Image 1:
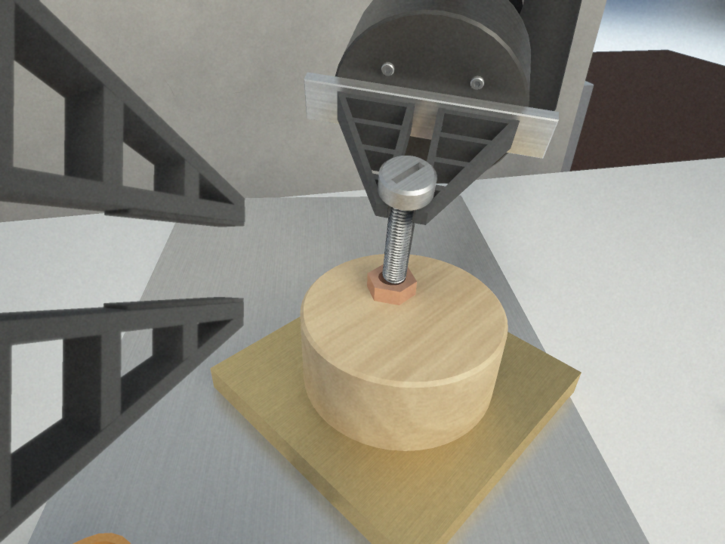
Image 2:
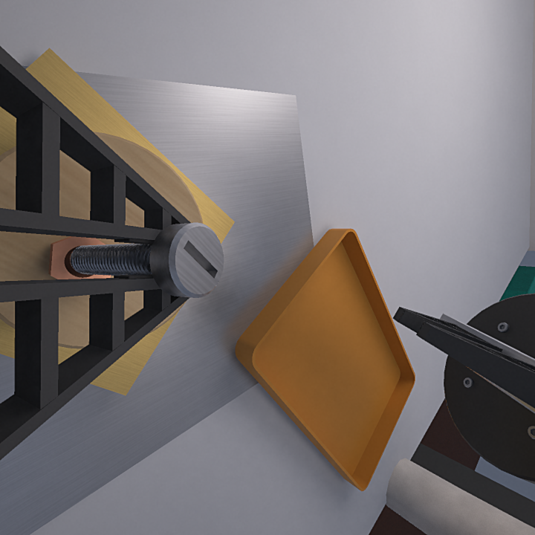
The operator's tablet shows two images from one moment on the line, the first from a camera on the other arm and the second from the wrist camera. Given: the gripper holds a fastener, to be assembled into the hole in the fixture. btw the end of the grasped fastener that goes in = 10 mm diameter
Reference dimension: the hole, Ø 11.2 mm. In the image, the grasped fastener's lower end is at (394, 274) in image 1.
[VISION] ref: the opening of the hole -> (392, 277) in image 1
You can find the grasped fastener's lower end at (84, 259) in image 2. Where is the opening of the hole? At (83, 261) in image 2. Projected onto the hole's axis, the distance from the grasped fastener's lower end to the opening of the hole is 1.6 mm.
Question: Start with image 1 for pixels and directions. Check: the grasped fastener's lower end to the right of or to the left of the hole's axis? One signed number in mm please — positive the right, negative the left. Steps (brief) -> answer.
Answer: Tip at (394, 274), hole at (392, 277)
Gap along the axis ≈ 1.6 mm
Pushed straight in, it lands at (393, 277)
Its miss has a component of 2.0 px to the right
Scale that way ≈ 2.42 px/mm
Offset = 2.0 / 2.42 = 0.8 mm
Answer: 0.8
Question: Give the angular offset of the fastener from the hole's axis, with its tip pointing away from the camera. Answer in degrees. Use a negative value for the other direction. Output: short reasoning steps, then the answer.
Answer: If it were straight, the fastener would be seen about 55° from end-on
It's seen about 37° from end-on
Its back end leans 55 - 37 = 18° nearer to the camera, so its tip points further from the camera
Answer: 18
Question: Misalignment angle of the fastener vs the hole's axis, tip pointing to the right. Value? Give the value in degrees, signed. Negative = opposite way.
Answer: -2
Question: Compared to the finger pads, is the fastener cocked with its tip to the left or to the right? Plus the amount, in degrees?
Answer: 0°
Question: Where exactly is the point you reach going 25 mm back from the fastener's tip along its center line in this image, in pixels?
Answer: (399, 234)
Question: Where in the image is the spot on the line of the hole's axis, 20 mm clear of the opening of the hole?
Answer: (395, 235)
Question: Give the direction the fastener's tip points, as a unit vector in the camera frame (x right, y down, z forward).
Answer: [-0.03, 0.60, 0.80]
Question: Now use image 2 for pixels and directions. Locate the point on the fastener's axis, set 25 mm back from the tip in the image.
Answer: (128, 260)
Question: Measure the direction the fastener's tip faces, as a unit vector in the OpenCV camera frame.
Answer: [-0.85, -0.01, 0.52]
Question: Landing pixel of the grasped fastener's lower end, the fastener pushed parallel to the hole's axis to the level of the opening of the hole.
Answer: (83, 259)
